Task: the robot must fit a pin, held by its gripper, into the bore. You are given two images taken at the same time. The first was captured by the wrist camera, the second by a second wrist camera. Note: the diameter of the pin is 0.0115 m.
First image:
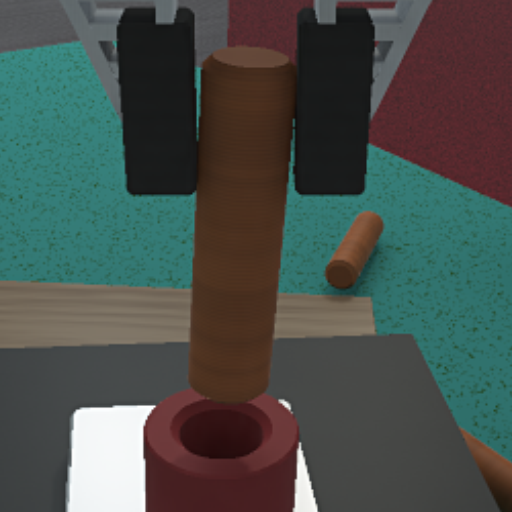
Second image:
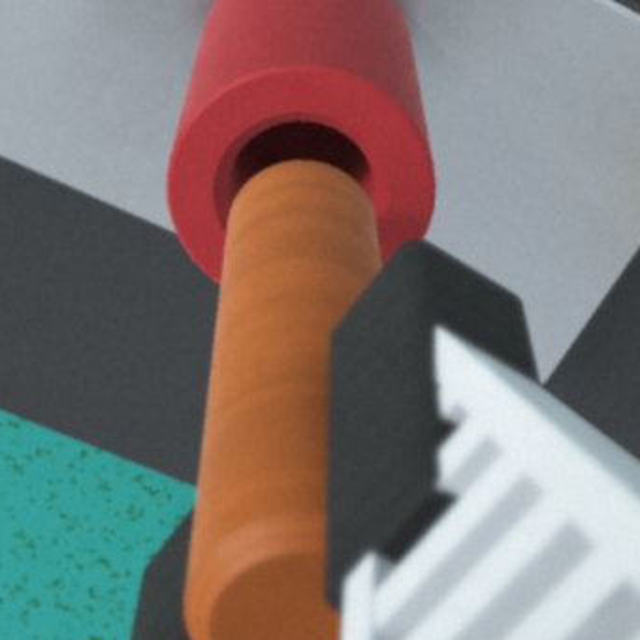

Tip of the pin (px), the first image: (228, 386)
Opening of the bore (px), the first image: (221, 427)
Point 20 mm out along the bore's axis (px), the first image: (223, 306)
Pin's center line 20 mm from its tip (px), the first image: (236, 258)
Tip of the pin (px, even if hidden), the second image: (302, 222)
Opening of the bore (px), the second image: (301, 195)
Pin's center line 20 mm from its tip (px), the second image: (302, 349)
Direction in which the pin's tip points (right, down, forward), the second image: [-0.03, -0.44, 0.90]
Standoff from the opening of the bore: 6.9 mm
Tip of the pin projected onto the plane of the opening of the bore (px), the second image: (303, 185)
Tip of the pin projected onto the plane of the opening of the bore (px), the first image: (227, 425)
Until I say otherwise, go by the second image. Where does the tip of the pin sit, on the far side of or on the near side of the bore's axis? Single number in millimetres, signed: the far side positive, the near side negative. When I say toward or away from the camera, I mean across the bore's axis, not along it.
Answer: -0.9
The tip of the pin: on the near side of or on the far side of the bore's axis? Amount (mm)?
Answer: 0.9 mm to the near side
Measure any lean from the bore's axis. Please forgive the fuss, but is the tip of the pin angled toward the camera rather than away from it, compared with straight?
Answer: No
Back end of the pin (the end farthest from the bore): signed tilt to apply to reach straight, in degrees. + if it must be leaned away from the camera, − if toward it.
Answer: 2.0°
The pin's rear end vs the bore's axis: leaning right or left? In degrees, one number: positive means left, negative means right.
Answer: -0.9
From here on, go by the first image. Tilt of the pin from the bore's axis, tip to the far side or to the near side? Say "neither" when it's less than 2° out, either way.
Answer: neither
